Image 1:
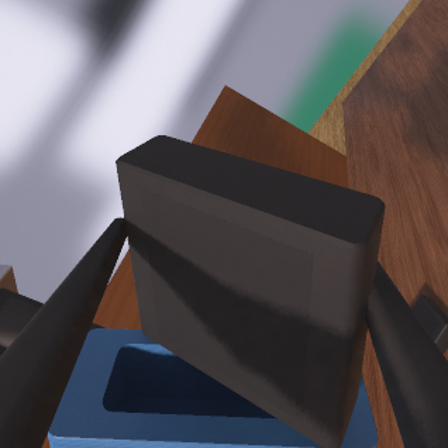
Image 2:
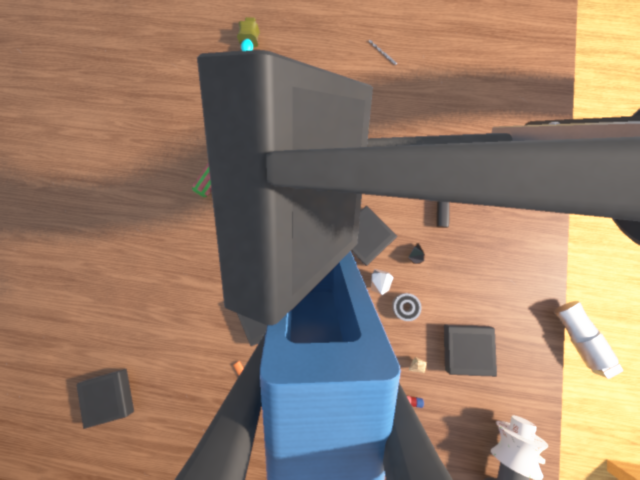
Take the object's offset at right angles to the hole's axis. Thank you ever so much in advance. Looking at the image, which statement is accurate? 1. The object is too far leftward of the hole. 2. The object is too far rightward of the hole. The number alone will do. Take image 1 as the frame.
2
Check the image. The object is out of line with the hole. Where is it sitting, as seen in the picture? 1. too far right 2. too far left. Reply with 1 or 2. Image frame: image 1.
1
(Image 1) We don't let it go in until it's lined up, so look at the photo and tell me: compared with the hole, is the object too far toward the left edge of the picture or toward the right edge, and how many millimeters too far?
Toward the right edge, 4 mm
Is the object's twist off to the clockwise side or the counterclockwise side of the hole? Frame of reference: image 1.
clockwise
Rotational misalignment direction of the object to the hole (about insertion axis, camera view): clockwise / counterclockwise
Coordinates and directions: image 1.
clockwise
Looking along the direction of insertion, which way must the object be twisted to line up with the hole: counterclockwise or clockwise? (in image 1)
counterclockwise
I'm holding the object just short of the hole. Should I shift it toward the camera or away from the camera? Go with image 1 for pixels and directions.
I should shift it toward the camera.
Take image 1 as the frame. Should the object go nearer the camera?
Yes
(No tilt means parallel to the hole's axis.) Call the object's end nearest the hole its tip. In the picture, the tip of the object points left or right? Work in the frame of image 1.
right
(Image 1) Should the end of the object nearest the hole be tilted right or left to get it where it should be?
left
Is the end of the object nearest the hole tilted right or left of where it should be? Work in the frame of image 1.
right
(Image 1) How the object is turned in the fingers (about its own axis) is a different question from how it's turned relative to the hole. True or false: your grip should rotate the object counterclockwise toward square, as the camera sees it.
True
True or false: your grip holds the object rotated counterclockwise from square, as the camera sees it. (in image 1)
False
